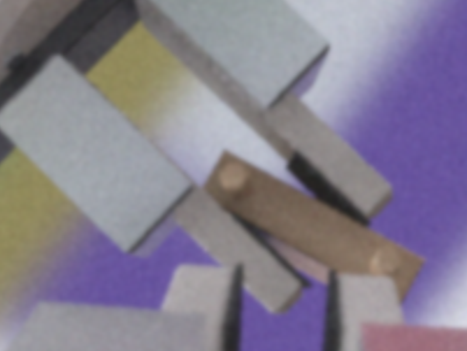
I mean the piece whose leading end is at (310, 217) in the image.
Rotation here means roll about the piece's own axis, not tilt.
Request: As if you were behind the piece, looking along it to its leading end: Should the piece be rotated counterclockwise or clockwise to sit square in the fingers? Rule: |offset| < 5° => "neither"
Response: counterclockwise
